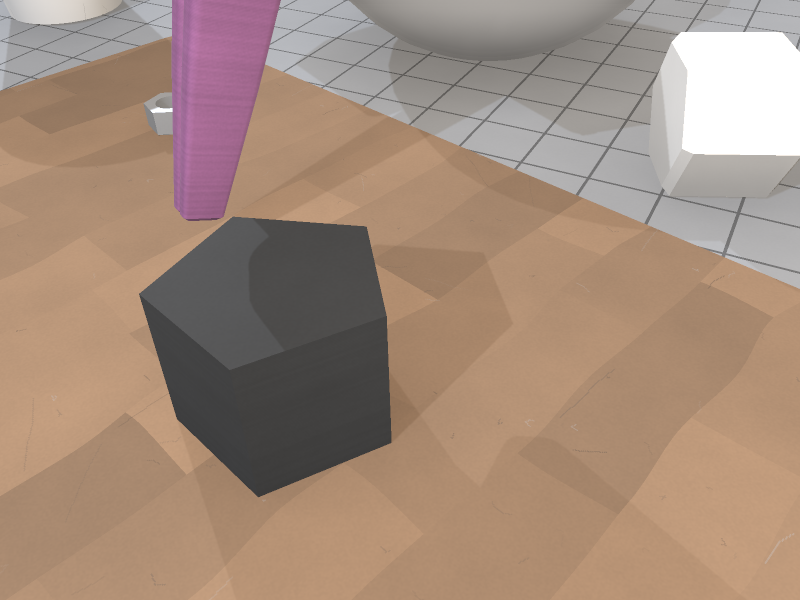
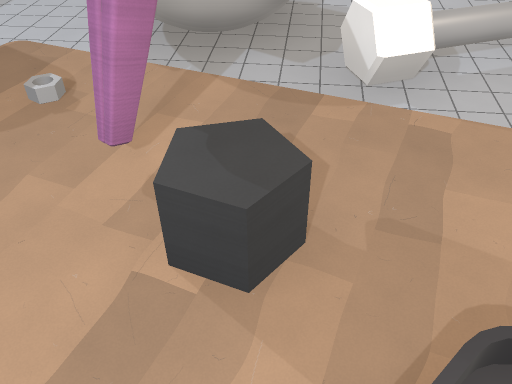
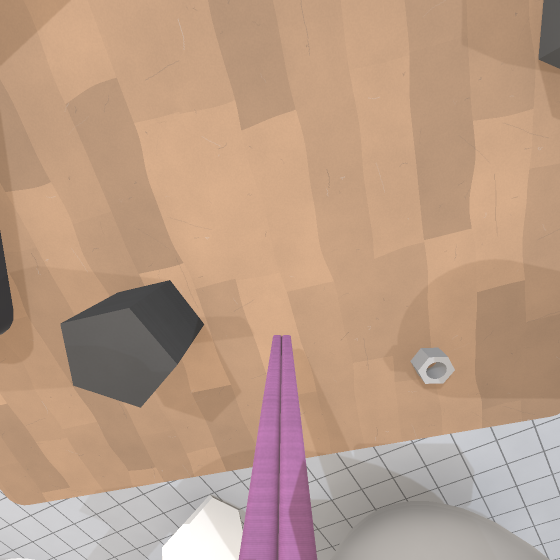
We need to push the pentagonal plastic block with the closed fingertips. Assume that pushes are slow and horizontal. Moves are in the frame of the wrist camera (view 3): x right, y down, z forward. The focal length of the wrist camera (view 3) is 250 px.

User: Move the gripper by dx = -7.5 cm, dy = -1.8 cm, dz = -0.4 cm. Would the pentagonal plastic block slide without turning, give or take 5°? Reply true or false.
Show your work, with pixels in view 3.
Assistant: The push goes from (282, 341) to (150, 312).
In view 3, it goes mostly left.
The center of mass is at (140, 337). Projected to the push's height, it's at (147, 331).
The push's line passes above the center of mass.
Pushing left, above the center of mass, turns it counterclockwise.
Answer: false

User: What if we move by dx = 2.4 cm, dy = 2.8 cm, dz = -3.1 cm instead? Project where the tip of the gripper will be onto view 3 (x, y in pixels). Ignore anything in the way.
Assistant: (334, 418)

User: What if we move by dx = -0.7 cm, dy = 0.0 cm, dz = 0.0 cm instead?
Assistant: (269, 341)
